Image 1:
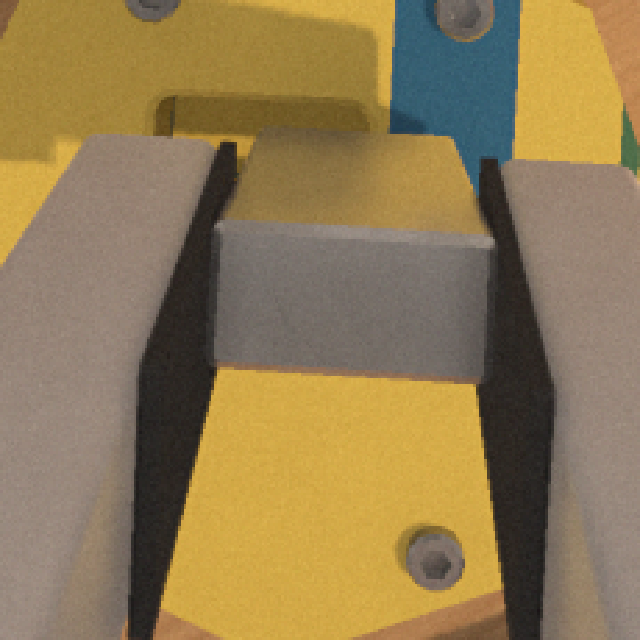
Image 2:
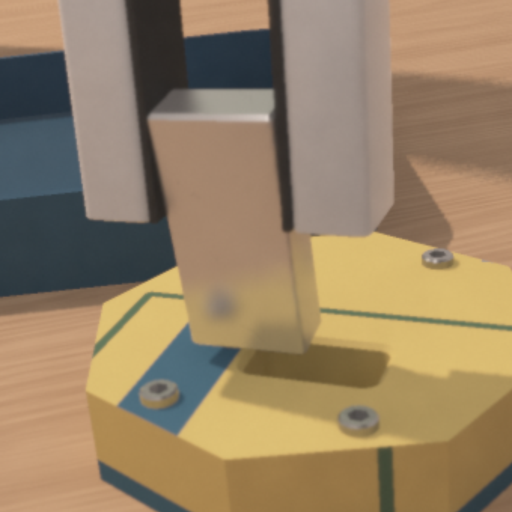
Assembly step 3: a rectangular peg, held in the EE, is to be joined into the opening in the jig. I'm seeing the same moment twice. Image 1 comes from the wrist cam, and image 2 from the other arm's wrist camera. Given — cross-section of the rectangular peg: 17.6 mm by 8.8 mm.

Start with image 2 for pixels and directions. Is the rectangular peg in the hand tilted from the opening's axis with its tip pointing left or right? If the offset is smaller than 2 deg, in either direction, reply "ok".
right

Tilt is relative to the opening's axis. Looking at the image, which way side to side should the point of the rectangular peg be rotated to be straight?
Left

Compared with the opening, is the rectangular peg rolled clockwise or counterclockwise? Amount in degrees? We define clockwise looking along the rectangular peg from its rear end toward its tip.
0 deg

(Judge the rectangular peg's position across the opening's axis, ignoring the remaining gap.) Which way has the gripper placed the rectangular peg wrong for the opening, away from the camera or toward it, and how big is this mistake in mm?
Away from the camera, 3.2 mm.

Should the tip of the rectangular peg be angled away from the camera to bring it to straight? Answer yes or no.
no

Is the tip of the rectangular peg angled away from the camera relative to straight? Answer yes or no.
yes

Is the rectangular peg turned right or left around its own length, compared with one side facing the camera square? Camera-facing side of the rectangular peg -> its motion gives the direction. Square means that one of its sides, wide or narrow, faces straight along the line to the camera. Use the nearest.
left
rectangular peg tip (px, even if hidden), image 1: (354, 180)
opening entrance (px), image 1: (258, 162)
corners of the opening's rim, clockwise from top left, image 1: (154, 96), (369, 109), (363, 229), (148, 216)
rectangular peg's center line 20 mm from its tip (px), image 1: (352, 235)
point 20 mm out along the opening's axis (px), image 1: (234, 247)
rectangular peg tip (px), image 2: (257, 333)
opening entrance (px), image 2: (316, 358)
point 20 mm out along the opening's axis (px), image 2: (307, 232)
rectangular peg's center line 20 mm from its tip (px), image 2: (237, 216)
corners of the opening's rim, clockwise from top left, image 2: (264, 333), (393, 347), (374, 386), (238, 370)
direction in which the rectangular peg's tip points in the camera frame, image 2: [0.16, 0.85, 0.50]
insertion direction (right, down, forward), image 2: [0.11, 0.91, 0.39]
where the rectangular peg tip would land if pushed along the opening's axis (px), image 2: (259, 352)
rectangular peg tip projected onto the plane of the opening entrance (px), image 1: (354, 169)
